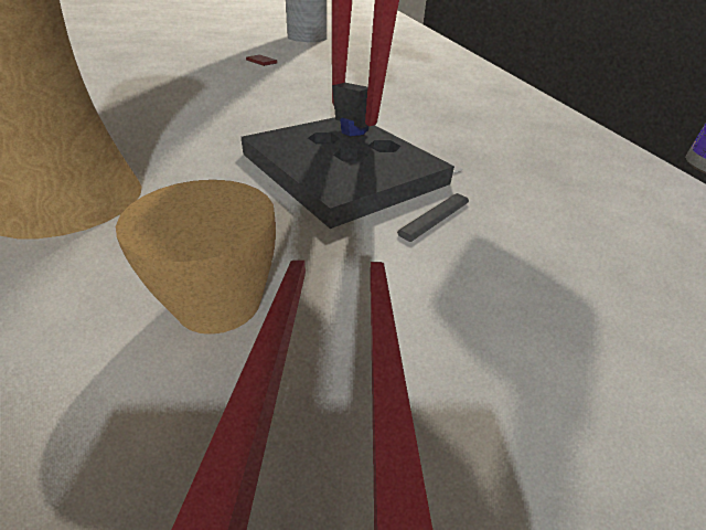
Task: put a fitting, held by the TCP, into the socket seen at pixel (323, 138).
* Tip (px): [355, 131]
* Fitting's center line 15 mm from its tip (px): [353, 109]
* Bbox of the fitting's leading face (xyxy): [342, 128, 367, 136]
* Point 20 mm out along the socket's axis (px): [323, 108]
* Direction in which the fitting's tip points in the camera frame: [0.07, 0.82, 0.57]
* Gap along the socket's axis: 0.2 cm
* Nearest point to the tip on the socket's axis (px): [323, 135]
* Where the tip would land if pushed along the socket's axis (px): [355, 134]

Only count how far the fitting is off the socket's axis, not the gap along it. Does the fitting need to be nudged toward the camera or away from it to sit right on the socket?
Toward it

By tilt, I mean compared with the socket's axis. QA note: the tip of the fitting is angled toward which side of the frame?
Right

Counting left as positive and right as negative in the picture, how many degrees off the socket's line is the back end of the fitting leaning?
7°

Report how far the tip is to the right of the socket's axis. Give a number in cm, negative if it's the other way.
+2.1

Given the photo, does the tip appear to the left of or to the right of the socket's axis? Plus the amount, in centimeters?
2.1 cm right
